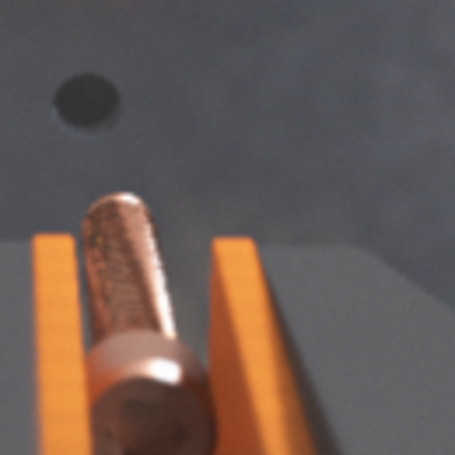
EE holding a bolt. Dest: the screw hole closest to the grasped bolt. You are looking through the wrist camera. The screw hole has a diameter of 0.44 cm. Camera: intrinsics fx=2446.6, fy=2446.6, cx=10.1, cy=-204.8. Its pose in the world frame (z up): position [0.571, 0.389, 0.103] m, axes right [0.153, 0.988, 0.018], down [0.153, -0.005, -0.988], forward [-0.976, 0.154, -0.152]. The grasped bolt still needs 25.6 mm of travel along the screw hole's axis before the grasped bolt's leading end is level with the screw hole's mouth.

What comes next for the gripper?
Move the bolt 1 mm left and 1 mm away from the camera. Then slide it straight in.

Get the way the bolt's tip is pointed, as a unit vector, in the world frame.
[-0.99, 0.15, 0.00]

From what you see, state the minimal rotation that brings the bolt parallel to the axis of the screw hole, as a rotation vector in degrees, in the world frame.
[0, 0, 0]
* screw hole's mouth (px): [87, 107]
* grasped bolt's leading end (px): [118, 229]
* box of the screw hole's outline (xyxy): [52, 73, 121, 140]
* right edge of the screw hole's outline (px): [121, 103]
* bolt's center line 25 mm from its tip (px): [144, 420]
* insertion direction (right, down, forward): [0.00, -0.15, 0.99]
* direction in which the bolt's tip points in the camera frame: [0.00, -0.15, 0.99]
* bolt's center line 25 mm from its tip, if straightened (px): [144, 420]
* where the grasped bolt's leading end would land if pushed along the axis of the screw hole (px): [100, 96]
